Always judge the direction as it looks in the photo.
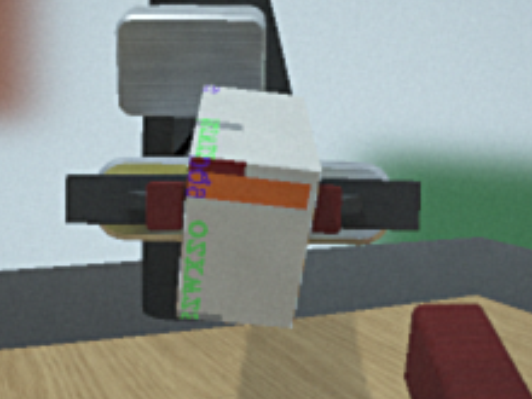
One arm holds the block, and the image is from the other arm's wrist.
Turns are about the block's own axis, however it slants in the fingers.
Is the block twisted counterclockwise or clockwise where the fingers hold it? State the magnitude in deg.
Clockwise, 6°
